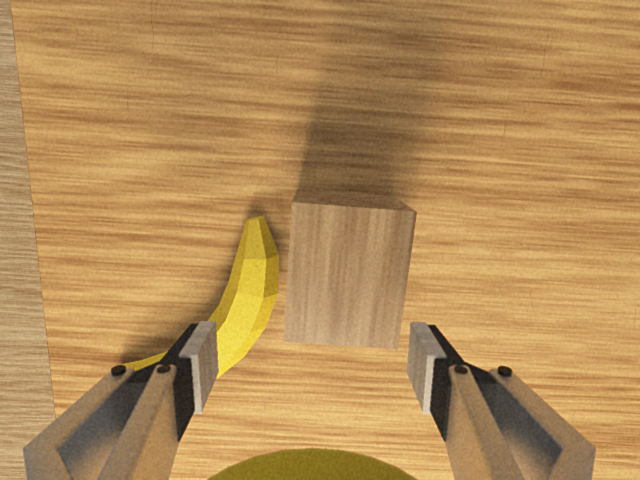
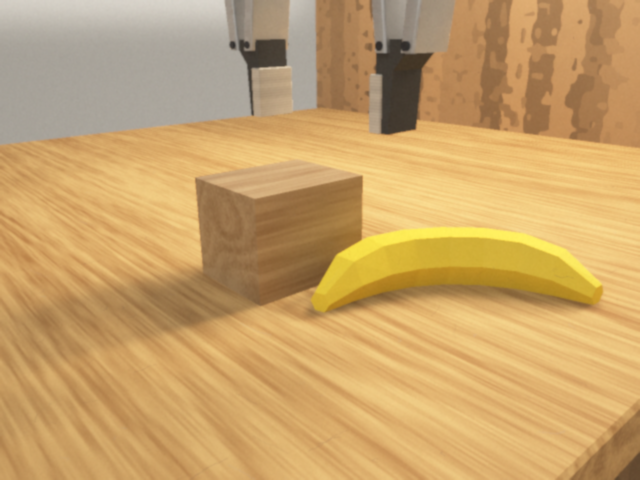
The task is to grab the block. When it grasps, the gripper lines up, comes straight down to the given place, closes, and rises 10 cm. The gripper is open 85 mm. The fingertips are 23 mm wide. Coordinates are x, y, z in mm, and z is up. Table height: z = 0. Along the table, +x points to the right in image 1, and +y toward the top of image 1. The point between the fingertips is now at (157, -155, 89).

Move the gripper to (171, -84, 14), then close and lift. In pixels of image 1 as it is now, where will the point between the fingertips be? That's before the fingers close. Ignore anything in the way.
(338, 174)

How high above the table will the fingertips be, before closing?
14 mm

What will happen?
It slips out as the fingers close.

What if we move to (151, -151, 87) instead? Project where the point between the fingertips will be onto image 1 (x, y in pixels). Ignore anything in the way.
(300, 336)

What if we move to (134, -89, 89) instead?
(258, 201)
